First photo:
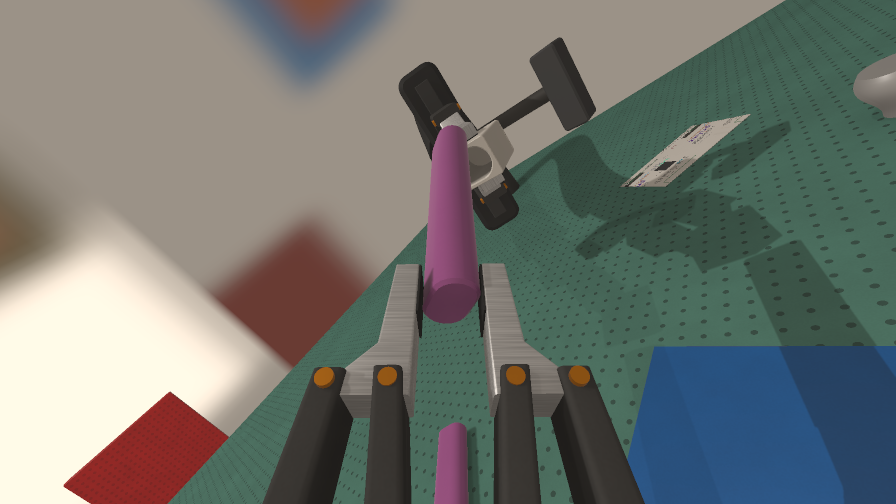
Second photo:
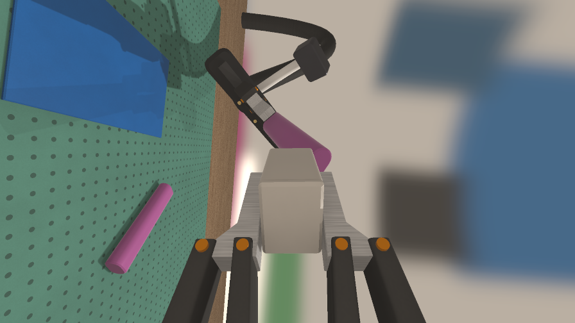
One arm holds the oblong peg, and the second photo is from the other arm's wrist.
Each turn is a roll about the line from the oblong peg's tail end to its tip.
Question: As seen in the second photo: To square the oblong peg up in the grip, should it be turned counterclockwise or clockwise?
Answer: Clockwise

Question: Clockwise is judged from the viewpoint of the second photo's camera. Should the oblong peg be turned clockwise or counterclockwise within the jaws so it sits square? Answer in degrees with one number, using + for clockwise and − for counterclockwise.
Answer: +20
